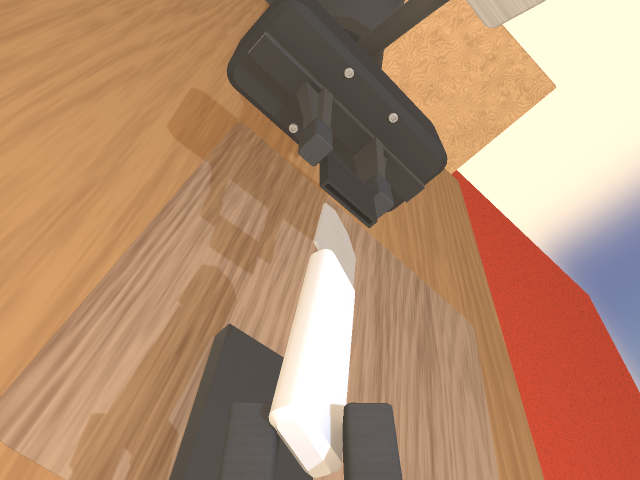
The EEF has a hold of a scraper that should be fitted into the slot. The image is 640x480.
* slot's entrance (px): [349, 204]
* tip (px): [341, 222]
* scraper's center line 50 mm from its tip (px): [330, 291]
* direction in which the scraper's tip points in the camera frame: [0.10, -0.44, 0.89]
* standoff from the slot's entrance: 12 mm
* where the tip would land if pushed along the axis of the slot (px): [340, 206]
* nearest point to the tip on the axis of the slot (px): [350, 220]
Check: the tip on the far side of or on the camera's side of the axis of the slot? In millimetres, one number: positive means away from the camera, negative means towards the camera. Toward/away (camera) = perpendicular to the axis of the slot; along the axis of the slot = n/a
1
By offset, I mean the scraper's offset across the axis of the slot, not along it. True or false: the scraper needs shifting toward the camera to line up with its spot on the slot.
True
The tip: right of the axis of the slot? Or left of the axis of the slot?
left
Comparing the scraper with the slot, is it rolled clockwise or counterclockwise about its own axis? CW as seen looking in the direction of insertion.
clockwise
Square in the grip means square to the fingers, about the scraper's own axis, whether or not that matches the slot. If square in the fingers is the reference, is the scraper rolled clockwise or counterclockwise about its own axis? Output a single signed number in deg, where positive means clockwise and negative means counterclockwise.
-28
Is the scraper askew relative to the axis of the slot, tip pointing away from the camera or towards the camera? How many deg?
away, 10 deg
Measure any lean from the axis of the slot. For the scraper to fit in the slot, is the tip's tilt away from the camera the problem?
Yes
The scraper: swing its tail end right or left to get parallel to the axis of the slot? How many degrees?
right, 5 deg
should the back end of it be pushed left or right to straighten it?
right
